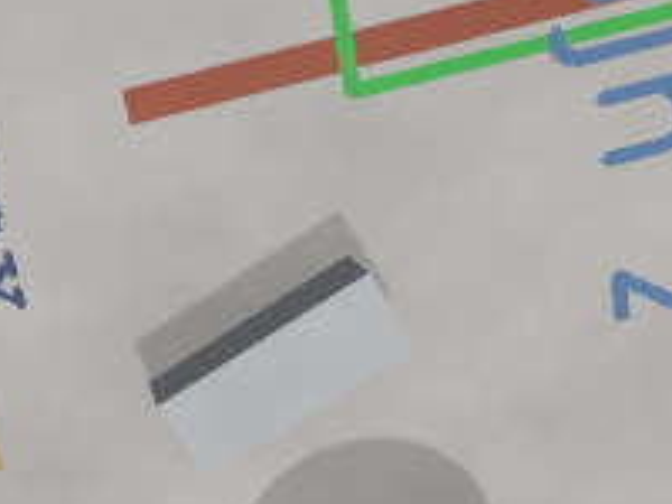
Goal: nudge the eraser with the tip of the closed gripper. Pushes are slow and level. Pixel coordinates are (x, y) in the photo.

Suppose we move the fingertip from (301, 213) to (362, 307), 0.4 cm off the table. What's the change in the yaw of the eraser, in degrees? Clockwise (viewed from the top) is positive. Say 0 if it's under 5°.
28
